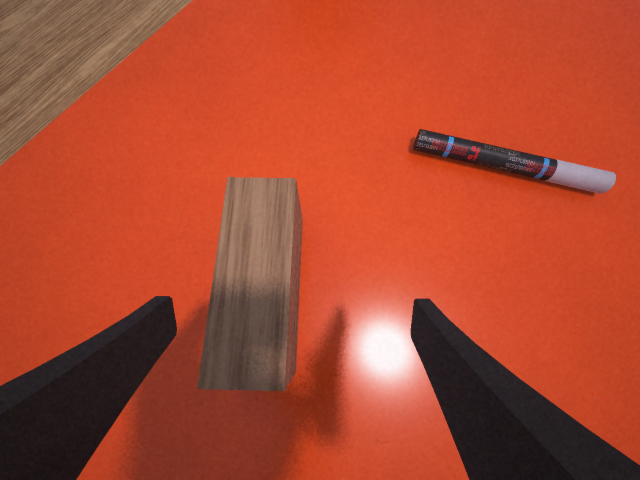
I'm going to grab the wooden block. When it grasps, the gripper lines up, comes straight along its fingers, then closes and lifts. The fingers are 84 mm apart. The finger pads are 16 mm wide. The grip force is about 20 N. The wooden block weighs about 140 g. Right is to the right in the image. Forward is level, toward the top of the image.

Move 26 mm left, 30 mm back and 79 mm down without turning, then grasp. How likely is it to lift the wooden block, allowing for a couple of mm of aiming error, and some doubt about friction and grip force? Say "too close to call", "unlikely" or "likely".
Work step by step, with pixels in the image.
Open fingertips: [189, 375] and [332, 377]
Their height above the table: 11 mm
Way in: clear.
The fingers overlap it by 9 mm from their tips.
Width at the pads: 36 mm
Once gripped, the pads press on it head-on.
Weight: about 140 g
Center of mass: [264, 281]
The pads can hold that.
Answer: likely
